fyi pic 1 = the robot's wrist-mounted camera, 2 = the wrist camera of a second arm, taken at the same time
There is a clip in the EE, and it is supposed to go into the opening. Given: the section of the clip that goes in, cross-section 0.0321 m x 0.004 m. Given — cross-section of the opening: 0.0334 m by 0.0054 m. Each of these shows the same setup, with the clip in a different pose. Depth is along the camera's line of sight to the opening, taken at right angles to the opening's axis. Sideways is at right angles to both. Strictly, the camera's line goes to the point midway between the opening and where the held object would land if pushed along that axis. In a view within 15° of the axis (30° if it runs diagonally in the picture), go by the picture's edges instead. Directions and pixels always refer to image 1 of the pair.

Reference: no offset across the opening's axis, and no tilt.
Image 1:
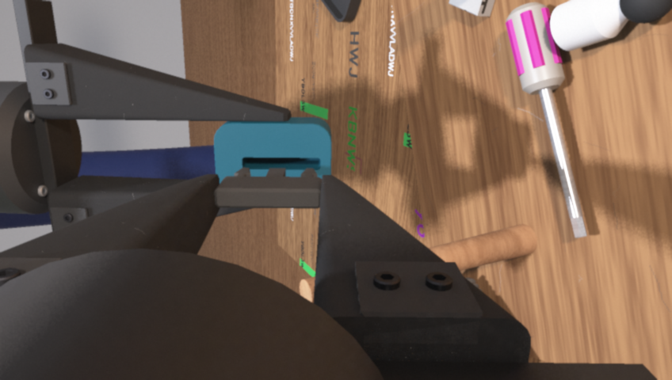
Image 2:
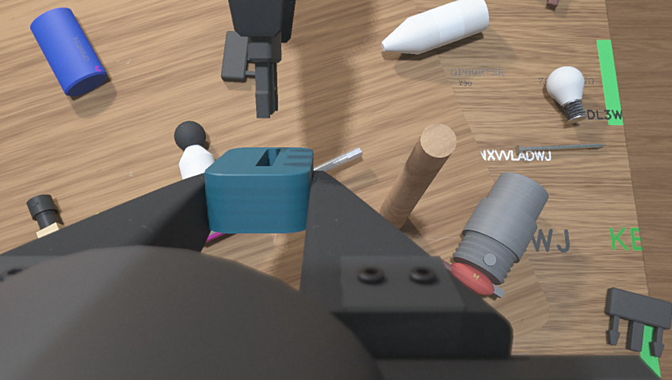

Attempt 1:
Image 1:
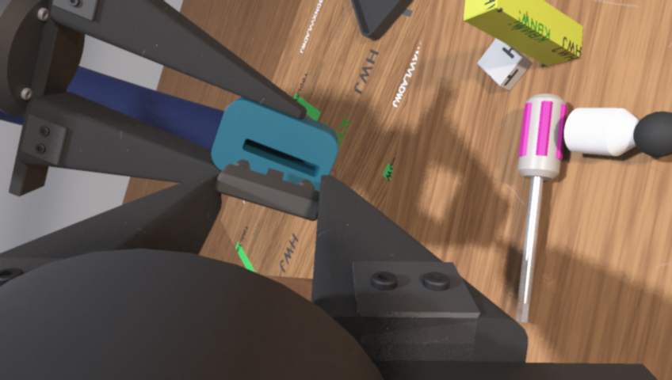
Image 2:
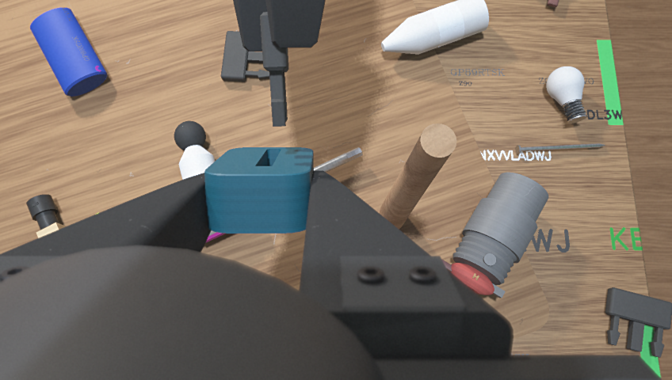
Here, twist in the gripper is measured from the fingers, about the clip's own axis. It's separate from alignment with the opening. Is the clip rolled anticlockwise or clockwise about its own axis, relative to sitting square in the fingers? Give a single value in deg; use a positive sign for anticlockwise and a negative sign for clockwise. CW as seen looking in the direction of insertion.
-18.0

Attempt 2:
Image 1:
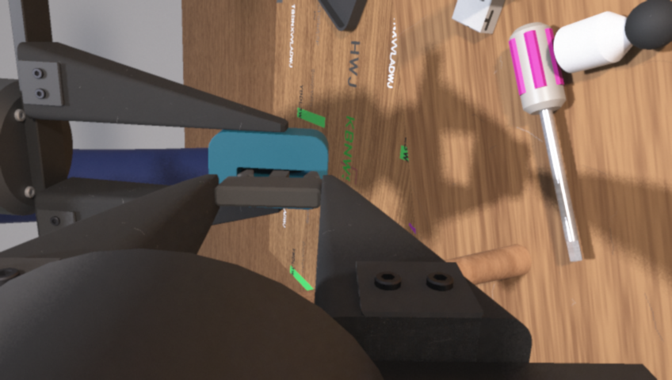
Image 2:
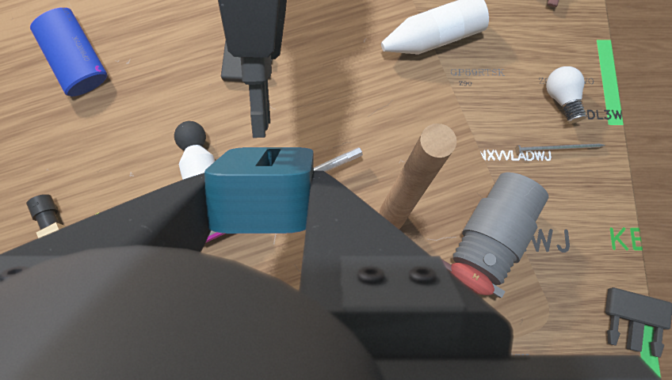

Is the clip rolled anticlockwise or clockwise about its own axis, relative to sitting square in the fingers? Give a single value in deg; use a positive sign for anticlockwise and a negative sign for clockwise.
-0.1

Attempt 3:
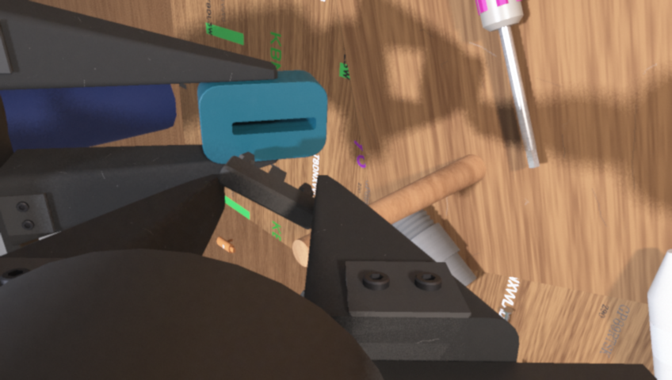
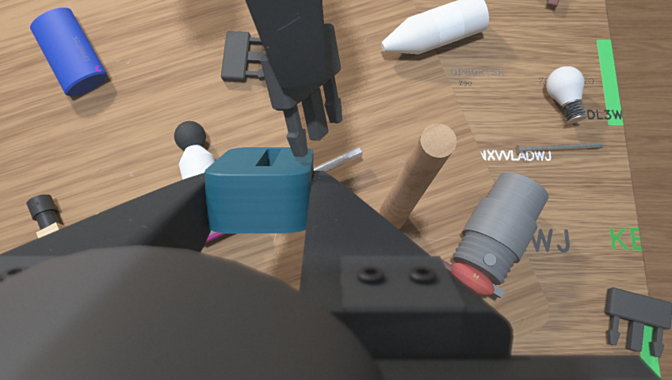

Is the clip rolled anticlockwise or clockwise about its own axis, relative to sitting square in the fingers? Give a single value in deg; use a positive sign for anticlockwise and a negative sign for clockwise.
-29.0

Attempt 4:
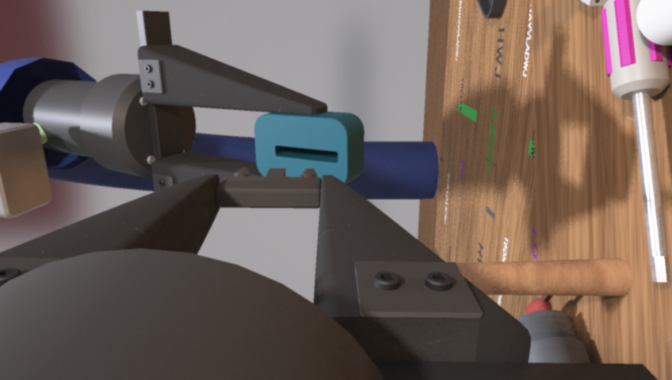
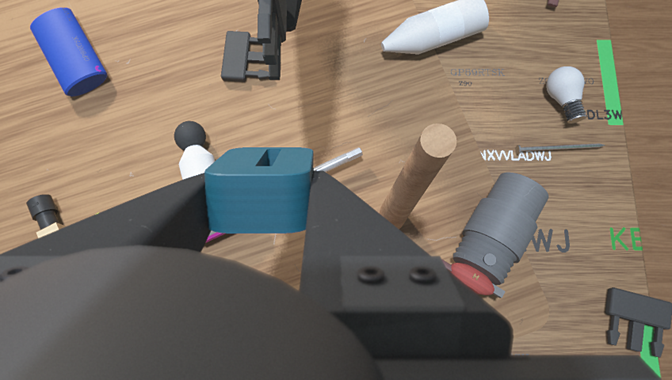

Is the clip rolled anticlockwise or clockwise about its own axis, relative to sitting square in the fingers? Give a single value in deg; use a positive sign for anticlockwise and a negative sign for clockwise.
0.0

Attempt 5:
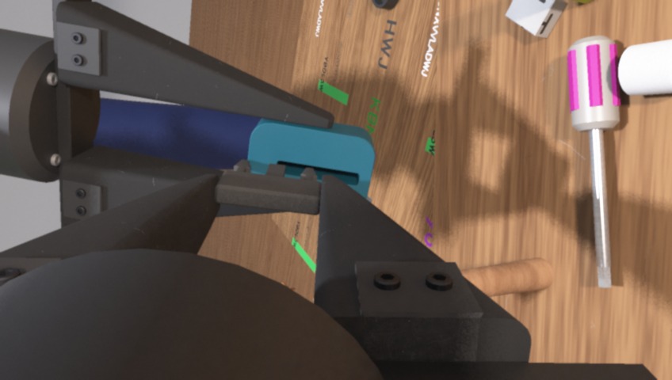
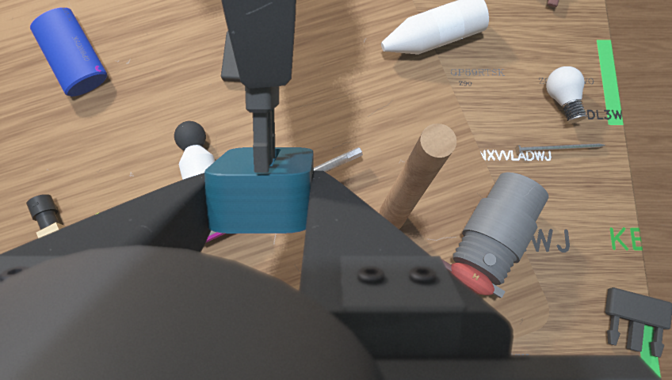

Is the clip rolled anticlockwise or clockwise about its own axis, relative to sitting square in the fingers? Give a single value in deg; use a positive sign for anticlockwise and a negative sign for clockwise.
-7.3
